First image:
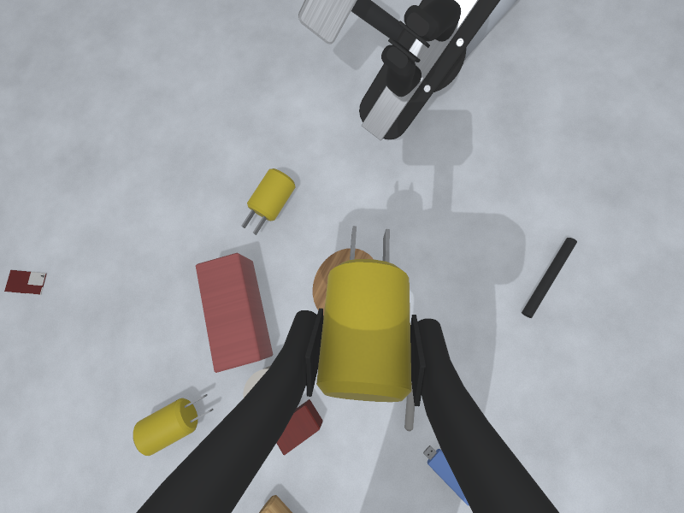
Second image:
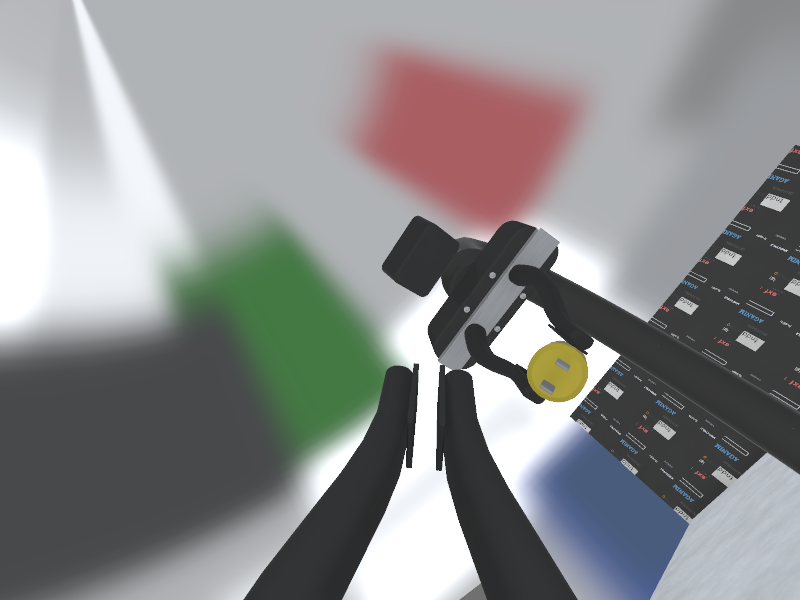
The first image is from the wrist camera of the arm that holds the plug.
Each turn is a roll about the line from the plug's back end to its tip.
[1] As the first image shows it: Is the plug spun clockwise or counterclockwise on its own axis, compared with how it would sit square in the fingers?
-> clockwise

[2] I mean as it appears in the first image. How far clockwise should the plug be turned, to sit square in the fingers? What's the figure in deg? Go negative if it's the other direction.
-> -6

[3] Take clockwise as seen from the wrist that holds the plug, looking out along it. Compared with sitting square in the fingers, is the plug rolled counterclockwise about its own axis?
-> no

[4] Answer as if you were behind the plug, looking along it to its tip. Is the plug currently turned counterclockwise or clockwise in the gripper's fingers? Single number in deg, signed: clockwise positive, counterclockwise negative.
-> 6
